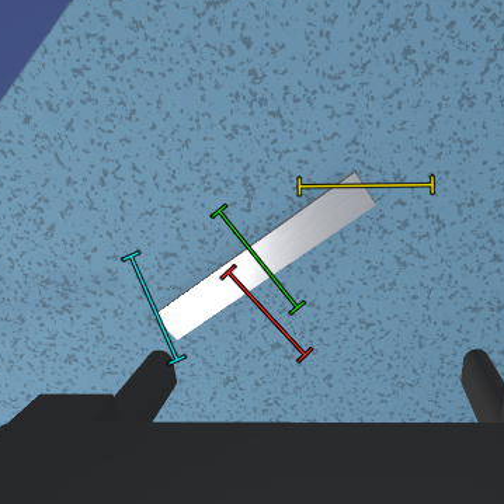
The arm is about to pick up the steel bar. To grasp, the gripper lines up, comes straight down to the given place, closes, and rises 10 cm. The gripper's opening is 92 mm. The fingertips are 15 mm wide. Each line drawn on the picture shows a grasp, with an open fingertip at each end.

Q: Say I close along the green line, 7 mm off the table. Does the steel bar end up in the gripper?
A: Yes.
